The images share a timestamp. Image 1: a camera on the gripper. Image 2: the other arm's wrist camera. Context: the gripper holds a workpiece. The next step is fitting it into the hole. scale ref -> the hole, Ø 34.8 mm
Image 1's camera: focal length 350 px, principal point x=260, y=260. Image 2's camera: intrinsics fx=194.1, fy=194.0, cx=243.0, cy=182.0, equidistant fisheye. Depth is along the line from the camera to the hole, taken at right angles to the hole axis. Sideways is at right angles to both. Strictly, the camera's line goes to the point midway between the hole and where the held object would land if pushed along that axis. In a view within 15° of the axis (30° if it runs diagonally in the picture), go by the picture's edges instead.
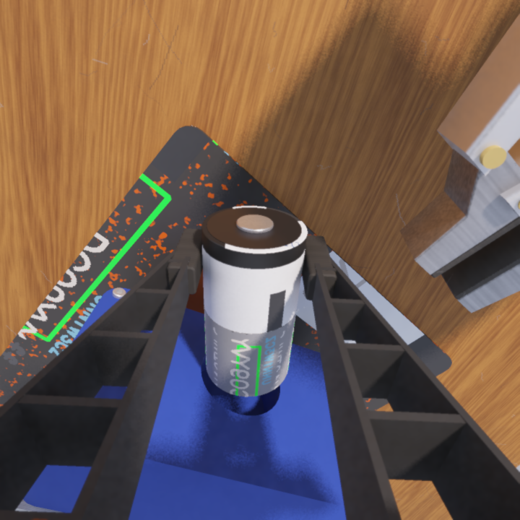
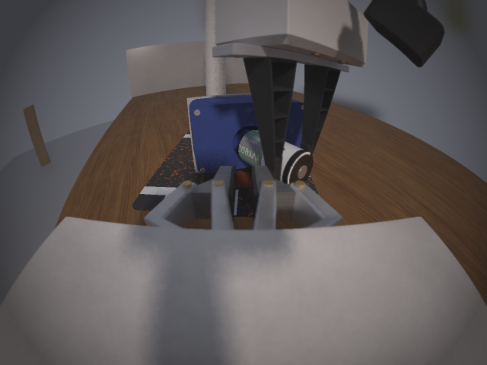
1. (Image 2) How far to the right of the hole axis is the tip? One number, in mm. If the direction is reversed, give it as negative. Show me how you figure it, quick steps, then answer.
Tip at x=251, y=145, hole at x=249, y=142
Gap along the axis ≈ 6.7 mm
Pushed straight in, it lands at x=249, y=143
Its miss has a component of 0.3 px to the right
Scale that way ≈ 0.95 px/mm
Offset = 0.3 / 0.95 = 0.3 mm
Answer: +0.3
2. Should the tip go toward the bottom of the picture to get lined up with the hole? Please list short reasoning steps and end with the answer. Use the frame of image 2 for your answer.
Tip at x=251, y=145, hole at x=249, y=142
Gap along the axis ≈ 6.7 mm
Pushed straight in, it lands at x=249, y=143
Its miss has a component of 1.4 px toward the bottom of the picture
Scale that way ≈ 0.91 px/mm
Offset = 1.4 / 0.91 = 1.5 mm
Answer: no
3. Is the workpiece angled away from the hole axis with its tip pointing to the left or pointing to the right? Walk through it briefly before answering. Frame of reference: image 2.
Tip at x=251, y=145
50 mm back along its center line: x=291, y=166
If it were straight, that would be at x=273, y=171
The difference has a component of 19.4 px to the right
At about 1.12 px/mm, that's 19.4 / 1.12 = 17.3 mm
Its tail end leans asin(17.3 / 50) = 20° that way, so its tip points to the left
Answer: left
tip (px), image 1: x=247, y=362
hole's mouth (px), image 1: x=241, y=376
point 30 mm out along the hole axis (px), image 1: x=272, y=325
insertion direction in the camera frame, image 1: [-0.40, 0.78, 0.48]
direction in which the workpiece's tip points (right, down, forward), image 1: [-0.06, 0.85, 0.52]
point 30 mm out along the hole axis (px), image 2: x=260, y=154
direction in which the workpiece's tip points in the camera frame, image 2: [-0.61, -0.45, 0.65]
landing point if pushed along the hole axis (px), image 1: x=241, y=373
